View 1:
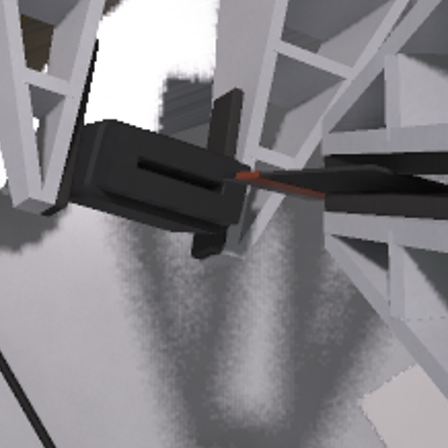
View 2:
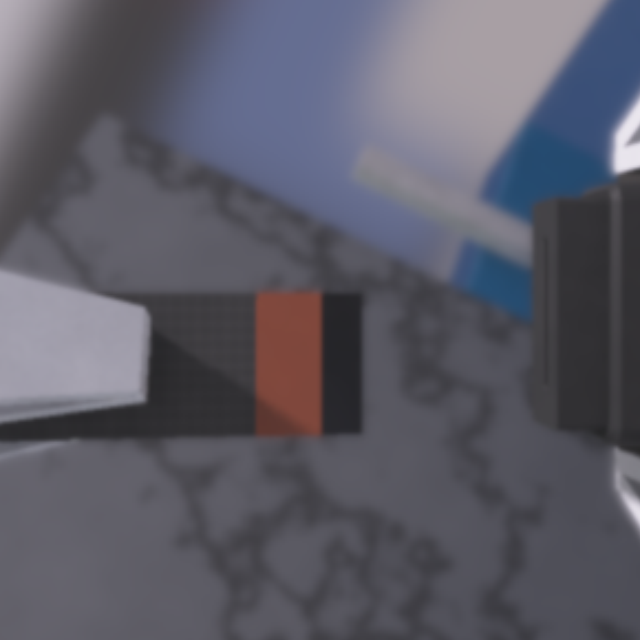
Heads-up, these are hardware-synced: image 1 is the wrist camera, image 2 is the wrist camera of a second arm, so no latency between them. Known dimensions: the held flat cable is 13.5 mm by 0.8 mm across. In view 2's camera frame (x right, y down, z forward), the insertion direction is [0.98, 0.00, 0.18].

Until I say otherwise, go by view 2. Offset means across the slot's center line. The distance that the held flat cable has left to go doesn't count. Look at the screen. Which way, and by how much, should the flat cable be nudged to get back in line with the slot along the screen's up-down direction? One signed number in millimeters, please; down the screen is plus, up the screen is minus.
-5 mm
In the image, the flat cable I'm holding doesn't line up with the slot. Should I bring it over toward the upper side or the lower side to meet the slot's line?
upper
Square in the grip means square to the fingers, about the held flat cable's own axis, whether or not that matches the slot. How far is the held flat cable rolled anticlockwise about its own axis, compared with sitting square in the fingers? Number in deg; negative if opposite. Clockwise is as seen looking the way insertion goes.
-13.7
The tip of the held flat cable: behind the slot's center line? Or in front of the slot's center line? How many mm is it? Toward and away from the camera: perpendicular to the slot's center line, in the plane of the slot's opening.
behind, 1 mm
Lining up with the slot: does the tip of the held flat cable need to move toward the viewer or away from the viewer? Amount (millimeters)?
toward, 1 mm
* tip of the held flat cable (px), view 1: [266, 187]
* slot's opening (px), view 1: [181, 176]
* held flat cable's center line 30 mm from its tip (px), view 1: [405, 181]
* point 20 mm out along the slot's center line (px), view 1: [245, 171]
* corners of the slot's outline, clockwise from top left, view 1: [140, 157], [223, 184], [221, 193], [137, 167]
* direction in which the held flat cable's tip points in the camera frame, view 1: [-0.39, 0.06, 0.92]
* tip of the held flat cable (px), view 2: [362, 363]
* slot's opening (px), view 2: [544, 313]
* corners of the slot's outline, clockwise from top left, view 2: [542, 241], [545, 240], [545, 386], [542, 385]
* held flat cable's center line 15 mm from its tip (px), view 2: [201, 364]
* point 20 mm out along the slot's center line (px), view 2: [338, 314]
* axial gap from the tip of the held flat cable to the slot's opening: 18 mm
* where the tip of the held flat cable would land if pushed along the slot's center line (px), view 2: [541, 360]
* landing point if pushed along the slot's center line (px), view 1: [207, 189]
